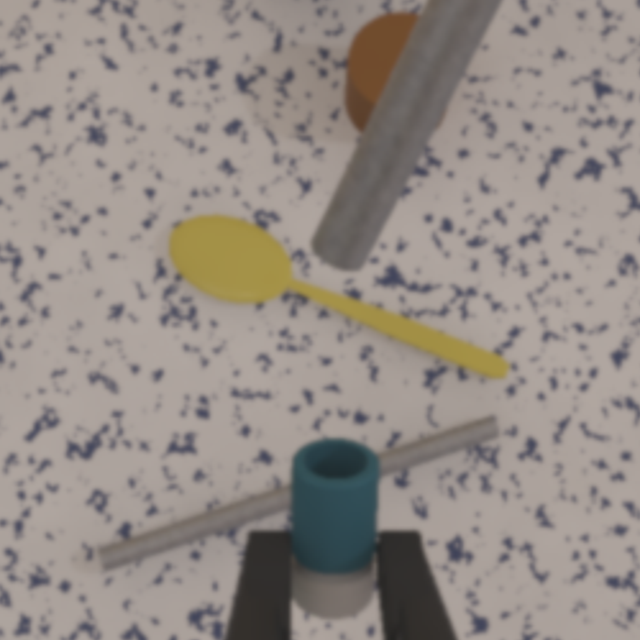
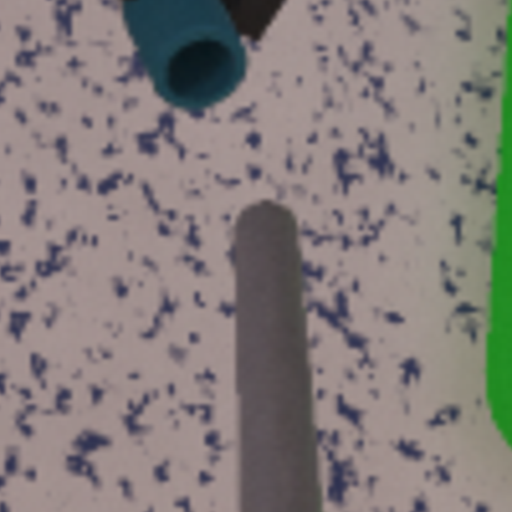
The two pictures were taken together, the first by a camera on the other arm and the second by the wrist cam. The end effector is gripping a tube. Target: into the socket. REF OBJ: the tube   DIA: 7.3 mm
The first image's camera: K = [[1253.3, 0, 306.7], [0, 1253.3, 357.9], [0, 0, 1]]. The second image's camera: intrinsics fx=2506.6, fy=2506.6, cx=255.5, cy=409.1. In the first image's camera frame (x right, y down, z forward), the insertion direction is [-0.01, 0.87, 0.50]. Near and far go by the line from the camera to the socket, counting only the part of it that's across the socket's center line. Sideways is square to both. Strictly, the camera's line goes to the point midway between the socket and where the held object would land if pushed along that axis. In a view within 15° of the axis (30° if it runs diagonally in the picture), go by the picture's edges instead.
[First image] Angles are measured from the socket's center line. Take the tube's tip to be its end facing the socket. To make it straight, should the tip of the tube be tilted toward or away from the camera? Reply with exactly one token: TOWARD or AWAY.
TOWARD
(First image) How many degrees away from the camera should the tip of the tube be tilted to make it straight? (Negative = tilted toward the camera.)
-7°
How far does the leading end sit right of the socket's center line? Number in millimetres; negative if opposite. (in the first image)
-0.5
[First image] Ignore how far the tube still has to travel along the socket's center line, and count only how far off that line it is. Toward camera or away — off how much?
2.0 mm away from the camera.
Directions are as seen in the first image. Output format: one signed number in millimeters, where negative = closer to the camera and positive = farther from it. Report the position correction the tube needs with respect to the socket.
-2.0
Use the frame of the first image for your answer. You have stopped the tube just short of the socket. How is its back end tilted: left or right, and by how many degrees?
Right, 22°
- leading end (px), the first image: (337, 253)
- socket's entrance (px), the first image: (335, 460)
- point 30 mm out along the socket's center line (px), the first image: (341, 254)
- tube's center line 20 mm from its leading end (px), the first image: (406, 115)
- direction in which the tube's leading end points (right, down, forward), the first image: [-0.38, 0.73, 0.57]
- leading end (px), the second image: (266, 231)
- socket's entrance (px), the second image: (200, 70)
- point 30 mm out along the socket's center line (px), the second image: (274, 220)
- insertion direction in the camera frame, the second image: [-0.28, -0.64, 0.71]
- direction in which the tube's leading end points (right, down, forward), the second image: [-0.02, -0.42, 0.91]
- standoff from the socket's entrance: 29.3 mm
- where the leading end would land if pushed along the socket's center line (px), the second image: (195, 85)
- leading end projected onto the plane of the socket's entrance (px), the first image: (332, 451)
